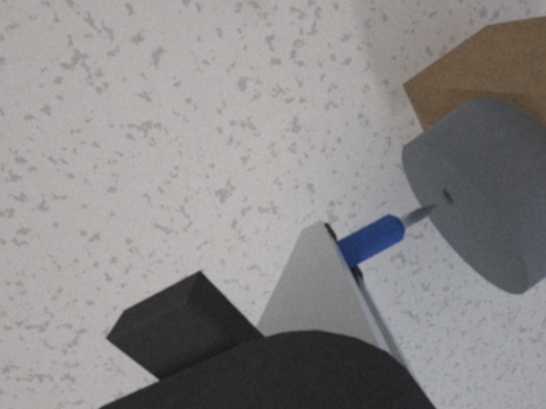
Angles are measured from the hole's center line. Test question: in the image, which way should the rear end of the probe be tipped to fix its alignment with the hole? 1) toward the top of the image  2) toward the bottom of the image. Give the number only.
2
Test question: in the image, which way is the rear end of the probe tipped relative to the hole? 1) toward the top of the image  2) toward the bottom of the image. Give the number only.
1
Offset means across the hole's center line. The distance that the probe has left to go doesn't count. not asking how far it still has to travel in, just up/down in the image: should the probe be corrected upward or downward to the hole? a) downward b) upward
b
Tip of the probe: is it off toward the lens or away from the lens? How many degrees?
Away from the lens, 9°
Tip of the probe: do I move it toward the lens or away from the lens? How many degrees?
Toward the lens, 9°
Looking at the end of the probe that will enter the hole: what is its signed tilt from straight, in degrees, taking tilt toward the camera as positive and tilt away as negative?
-9°
